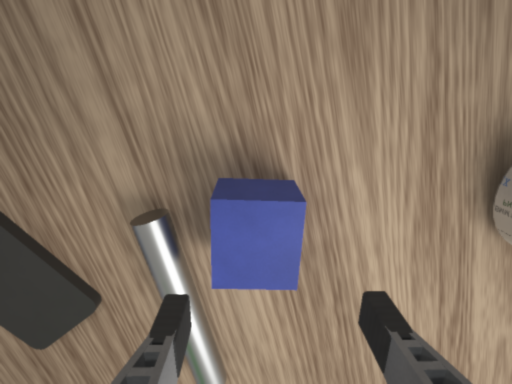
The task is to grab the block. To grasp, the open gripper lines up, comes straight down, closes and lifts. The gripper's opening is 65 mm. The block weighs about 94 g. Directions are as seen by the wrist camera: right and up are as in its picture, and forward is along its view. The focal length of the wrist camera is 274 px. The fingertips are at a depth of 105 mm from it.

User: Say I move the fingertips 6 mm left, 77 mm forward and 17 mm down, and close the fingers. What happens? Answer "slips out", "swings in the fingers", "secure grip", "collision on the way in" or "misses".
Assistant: misses

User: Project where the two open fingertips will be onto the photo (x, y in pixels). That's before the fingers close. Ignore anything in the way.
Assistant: [209, 286] and [307, 284]

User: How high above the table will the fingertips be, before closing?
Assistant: 17 mm

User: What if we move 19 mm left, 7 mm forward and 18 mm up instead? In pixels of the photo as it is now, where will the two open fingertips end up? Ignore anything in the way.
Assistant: [147, 258] and [306, 256]

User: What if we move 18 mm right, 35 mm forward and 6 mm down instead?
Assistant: [242, 292] and [368, 291]

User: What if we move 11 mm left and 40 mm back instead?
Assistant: [103, 383] and [375, 377]

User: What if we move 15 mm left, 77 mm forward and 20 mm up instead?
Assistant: [195, 230] and [293, 229]

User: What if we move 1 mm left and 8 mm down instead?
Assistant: [187, 330] and [355, 327]

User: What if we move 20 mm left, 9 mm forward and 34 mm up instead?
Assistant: [147, 218] and [303, 216]

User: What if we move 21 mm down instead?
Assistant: [191, 364] and [359, 361]
